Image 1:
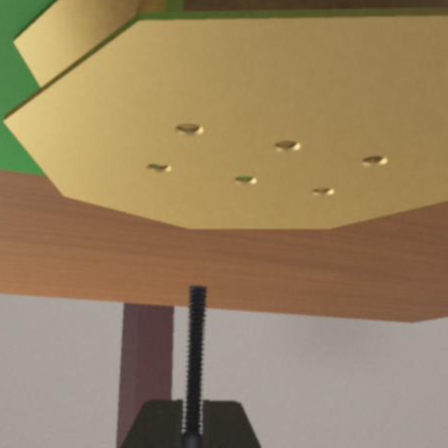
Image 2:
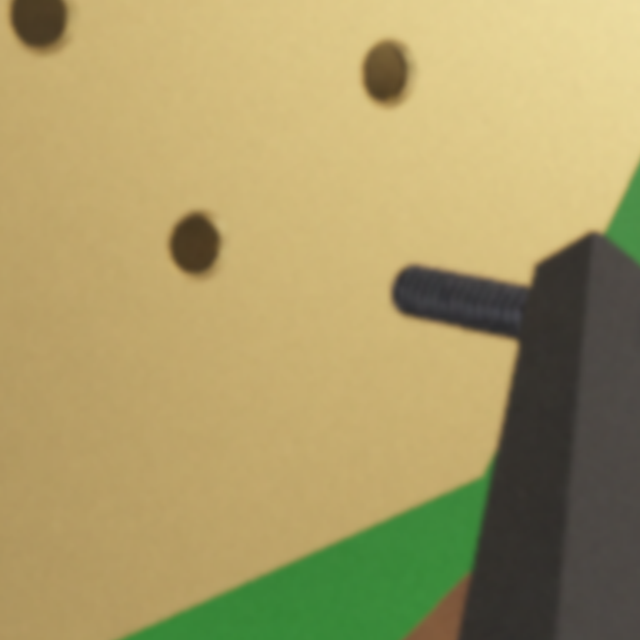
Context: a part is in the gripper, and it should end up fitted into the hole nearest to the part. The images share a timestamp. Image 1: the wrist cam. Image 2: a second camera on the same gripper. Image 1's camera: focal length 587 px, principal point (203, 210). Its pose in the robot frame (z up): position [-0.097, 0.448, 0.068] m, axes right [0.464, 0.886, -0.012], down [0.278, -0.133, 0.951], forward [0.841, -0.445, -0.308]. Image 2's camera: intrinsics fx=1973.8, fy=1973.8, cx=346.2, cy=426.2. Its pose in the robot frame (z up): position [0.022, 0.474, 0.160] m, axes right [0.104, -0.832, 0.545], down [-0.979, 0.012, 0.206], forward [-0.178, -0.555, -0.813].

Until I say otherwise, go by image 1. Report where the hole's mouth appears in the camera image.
(188, 129)
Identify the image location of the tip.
(198, 286)
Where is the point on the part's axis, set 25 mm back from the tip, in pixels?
(192, 417)
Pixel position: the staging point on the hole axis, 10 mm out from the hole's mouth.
(187, 172)
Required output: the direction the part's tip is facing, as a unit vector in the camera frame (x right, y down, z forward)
[0.04, -0.96, 0.27]
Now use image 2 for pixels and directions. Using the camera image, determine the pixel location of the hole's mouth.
(198, 245)
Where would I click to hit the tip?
(409, 290)
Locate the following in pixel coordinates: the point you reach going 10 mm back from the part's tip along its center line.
(500, 308)
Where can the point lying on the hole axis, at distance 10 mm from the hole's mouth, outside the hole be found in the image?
(257, 261)
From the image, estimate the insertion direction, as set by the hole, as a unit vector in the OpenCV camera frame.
[-0.55, -0.21, 0.81]
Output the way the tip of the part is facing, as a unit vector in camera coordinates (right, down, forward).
[-0.58, -0.18, 0.79]
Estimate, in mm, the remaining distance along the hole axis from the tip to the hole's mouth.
34.8 mm
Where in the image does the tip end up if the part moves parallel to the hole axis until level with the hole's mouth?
(177, 229)
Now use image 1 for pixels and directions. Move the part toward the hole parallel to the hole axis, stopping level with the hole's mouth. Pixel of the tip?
(200, 130)
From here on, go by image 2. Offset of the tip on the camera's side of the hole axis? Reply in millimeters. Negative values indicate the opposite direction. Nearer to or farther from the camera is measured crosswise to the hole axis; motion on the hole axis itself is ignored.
2.4
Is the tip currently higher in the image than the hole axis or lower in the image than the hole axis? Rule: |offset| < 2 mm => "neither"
neither
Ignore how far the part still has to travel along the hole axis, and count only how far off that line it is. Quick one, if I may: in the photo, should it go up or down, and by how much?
Down, 0.9 mm
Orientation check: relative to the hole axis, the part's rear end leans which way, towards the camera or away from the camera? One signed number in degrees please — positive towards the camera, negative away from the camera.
-2
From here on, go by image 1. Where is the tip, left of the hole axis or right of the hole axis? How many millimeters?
right, 2.6 mm
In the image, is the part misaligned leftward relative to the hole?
No
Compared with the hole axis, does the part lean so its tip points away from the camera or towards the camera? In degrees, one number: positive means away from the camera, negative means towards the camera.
-2
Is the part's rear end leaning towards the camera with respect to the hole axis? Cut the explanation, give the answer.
no
